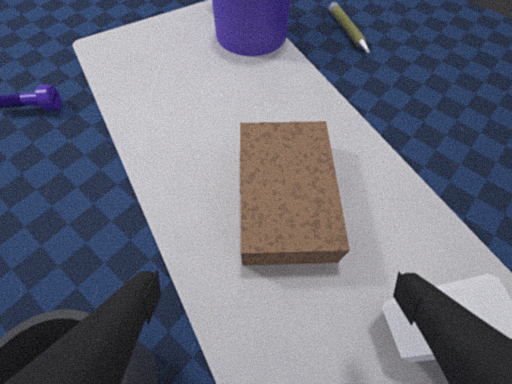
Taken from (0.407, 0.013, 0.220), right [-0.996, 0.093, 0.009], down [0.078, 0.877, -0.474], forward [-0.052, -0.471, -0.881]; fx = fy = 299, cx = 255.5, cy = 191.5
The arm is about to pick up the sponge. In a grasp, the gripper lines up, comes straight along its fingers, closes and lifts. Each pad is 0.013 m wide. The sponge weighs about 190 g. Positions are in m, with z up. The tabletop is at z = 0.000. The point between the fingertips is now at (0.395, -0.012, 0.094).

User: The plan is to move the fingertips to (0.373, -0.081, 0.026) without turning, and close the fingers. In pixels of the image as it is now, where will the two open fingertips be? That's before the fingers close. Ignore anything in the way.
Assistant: (221, 201) and (355, 202)

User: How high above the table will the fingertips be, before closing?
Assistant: 0.026 m

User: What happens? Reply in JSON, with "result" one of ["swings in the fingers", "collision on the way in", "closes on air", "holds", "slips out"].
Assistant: {"result": "holds"}
